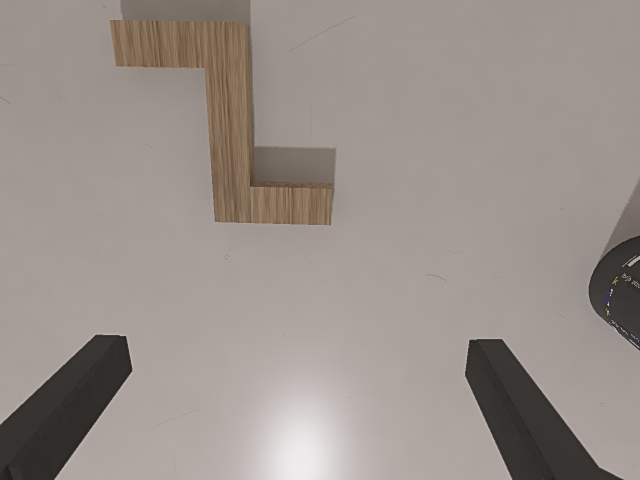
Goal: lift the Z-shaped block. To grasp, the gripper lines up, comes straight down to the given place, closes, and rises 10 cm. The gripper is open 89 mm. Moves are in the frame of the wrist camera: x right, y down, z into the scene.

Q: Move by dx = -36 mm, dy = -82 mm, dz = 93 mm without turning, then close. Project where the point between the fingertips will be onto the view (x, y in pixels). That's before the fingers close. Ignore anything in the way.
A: [233, 132]

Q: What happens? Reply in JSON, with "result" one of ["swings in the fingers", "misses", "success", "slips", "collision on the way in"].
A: {"result": "success"}

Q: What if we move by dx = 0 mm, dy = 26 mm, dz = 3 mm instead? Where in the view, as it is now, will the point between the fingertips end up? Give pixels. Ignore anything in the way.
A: [296, 446]

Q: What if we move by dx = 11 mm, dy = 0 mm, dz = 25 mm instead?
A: [333, 334]

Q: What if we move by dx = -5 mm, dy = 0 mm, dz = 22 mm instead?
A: [284, 336]

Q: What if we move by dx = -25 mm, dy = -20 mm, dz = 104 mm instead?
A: [258, 259]

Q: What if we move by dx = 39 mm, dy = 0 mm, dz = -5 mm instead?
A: [449, 360]

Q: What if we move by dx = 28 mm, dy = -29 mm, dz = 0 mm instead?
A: [402, 243]

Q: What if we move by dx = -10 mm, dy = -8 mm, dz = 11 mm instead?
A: [263, 315]

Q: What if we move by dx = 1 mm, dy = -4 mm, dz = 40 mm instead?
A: [303, 314]
